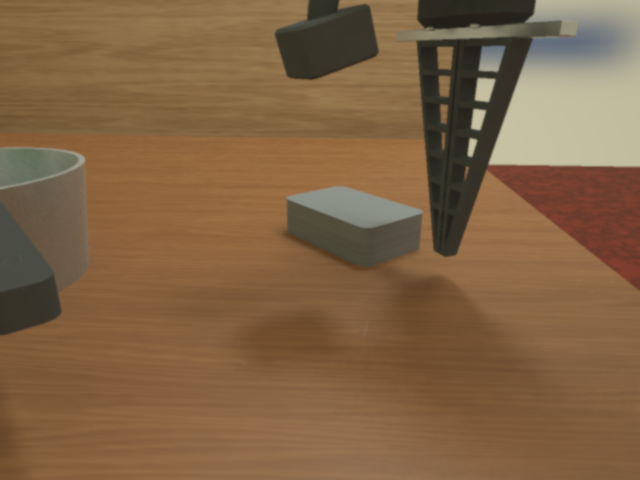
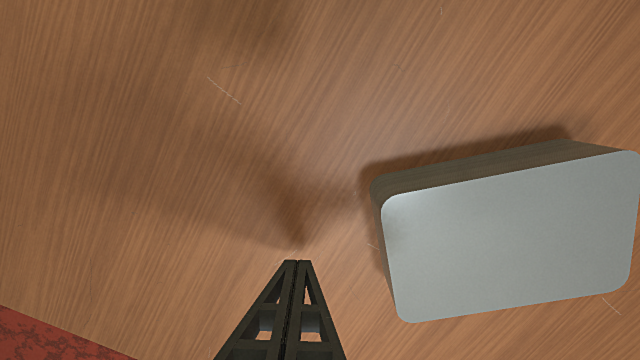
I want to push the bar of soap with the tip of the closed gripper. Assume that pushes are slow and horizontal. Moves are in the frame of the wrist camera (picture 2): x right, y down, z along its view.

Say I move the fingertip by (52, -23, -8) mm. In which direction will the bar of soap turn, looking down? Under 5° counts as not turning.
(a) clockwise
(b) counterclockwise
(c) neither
a
